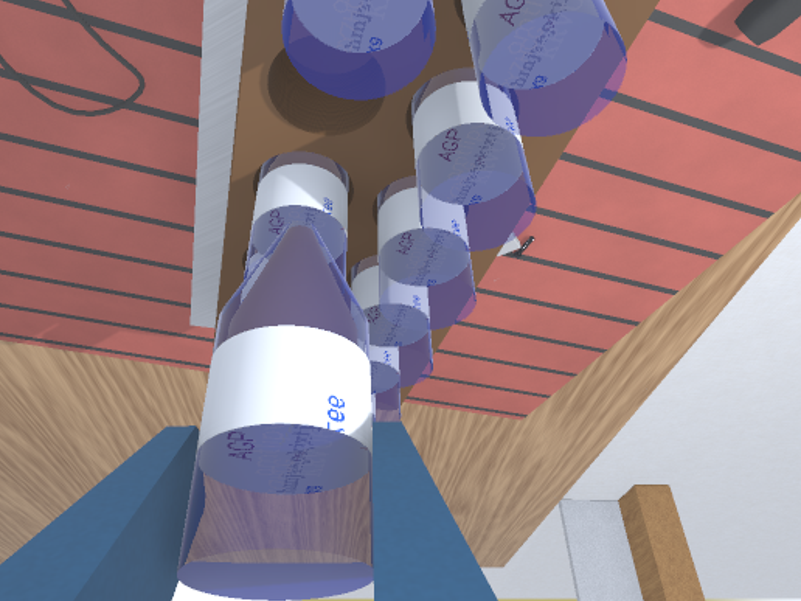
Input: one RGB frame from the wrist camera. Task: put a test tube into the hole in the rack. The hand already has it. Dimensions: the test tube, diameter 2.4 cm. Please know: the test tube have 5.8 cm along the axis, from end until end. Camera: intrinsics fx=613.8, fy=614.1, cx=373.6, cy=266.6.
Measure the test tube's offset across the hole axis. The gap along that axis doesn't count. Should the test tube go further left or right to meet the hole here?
right
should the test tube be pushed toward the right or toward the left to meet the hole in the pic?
toward the right
